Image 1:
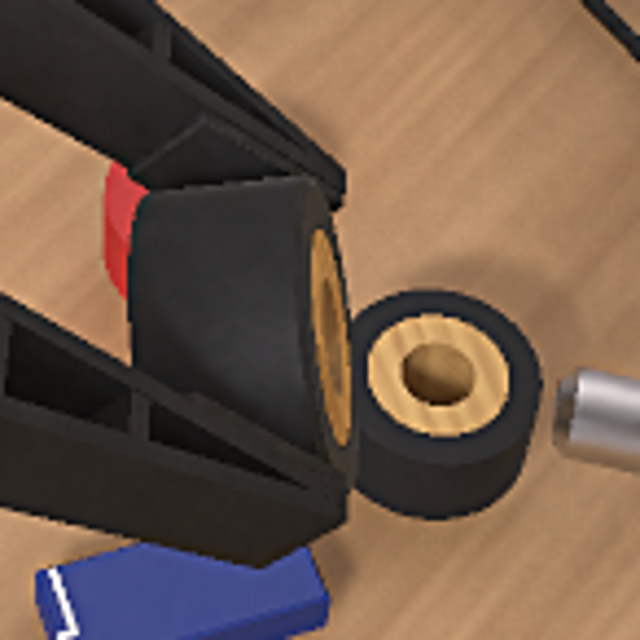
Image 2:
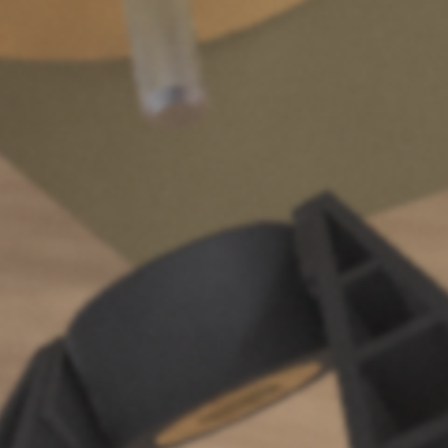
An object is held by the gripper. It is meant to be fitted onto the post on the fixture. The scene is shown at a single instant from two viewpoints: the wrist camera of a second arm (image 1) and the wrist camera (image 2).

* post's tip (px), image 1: [555, 408]
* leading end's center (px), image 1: [332, 336]
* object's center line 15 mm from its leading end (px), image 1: [181, 351]
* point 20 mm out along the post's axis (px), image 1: [346, 363]
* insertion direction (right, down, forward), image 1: [0.97, 0.19, -0.16]
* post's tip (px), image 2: [176, 116]
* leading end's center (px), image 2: [181, 282]
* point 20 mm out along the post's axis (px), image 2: [202, 254]
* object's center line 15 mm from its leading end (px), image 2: [233, 392]
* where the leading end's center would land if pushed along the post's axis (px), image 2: [155, 131]
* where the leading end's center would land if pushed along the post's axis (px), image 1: [557, 385]
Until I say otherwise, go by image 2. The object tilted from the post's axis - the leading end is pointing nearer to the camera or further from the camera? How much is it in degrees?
nearer, 11°
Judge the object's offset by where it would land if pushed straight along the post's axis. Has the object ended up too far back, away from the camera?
Yes
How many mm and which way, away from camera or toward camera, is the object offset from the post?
2.6 mm away from the camera.
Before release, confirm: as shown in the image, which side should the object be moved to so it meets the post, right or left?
Right
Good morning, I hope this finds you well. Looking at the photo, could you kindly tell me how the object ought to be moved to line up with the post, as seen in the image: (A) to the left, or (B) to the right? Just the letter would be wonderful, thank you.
B
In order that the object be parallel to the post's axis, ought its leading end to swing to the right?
yes
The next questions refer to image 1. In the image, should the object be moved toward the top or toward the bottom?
Bottom
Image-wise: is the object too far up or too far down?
Too far up
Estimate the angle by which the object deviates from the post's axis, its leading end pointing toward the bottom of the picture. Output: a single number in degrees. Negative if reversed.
-17
